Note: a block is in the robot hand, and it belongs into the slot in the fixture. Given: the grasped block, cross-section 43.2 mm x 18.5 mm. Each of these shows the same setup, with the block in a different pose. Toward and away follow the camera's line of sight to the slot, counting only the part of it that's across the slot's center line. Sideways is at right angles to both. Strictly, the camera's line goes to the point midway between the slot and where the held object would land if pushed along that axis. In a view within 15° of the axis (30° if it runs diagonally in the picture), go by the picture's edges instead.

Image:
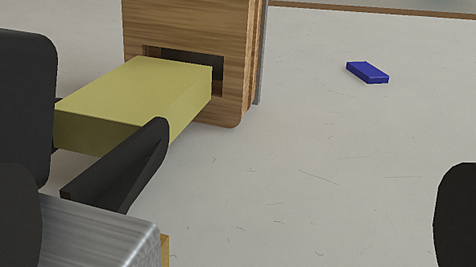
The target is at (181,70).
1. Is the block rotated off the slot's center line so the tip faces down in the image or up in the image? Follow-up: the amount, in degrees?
0 degrees
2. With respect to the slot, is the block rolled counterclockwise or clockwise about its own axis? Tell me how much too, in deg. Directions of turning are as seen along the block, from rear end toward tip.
0 degrees
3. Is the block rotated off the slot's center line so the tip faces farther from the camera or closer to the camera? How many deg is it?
0 degrees

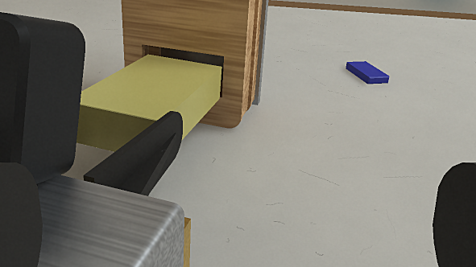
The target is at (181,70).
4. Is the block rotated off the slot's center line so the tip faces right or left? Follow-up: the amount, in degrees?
0 degrees
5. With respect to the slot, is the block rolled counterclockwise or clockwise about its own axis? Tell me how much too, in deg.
clockwise, 1 degree
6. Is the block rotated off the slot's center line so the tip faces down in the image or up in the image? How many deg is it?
down, 1 degree

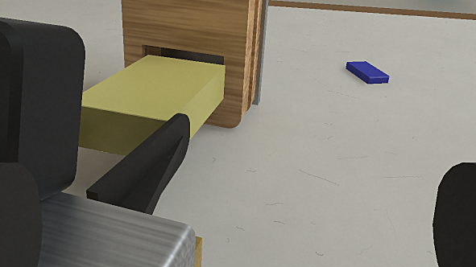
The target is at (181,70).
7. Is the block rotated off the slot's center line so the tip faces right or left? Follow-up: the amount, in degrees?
left, 2 degrees
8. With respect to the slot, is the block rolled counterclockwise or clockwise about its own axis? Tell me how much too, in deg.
0 degrees
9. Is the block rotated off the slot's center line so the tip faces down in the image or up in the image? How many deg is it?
down, 2 degrees

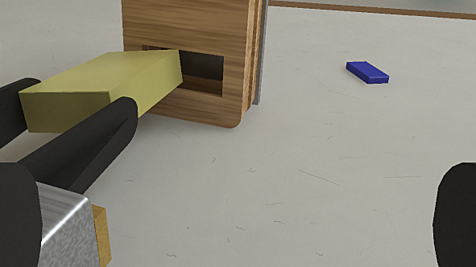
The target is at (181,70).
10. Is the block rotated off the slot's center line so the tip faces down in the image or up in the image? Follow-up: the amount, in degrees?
down, 1 degree
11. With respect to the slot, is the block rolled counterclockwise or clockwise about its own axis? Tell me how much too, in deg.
counterclockwise, 9 degrees
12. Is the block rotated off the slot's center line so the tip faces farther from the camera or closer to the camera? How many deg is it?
farther, 4 degrees

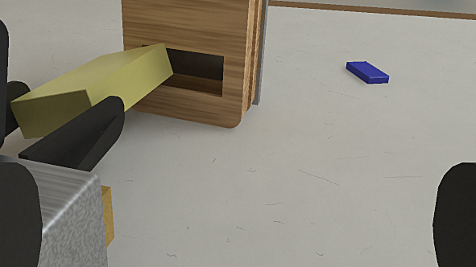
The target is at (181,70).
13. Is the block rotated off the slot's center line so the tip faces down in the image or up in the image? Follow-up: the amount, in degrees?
0 degrees
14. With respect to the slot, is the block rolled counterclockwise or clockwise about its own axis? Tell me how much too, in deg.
counterclockwise, 18 degrees
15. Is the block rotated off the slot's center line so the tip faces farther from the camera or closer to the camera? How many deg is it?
0 degrees

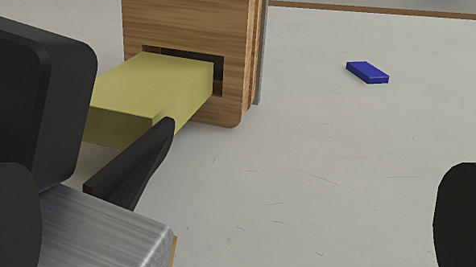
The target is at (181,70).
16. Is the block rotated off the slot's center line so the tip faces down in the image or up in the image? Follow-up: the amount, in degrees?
0 degrees
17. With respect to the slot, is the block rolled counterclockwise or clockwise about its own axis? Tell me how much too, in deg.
clockwise, 1 degree
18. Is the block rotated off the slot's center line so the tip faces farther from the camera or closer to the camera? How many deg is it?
0 degrees

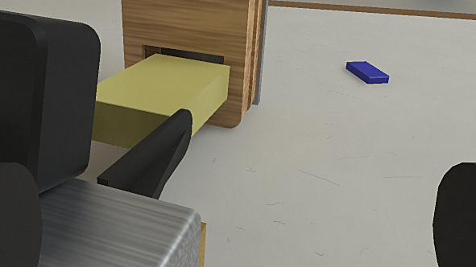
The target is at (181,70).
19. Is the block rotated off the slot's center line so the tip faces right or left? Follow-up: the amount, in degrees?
0 degrees
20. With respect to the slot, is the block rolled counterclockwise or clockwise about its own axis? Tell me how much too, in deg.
clockwise, 1 degree
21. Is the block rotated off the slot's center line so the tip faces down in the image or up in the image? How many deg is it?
down, 3 degrees

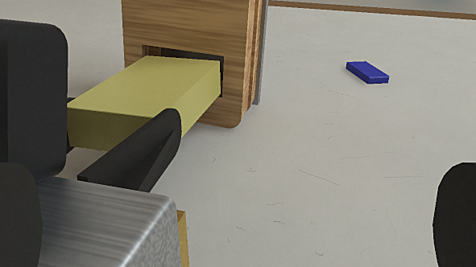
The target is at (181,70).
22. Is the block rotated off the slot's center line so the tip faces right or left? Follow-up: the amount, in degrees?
0 degrees
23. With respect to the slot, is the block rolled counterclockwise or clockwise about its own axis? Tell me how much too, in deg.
counterclockwise, 4 degrees
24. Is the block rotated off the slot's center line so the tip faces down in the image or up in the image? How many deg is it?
0 degrees
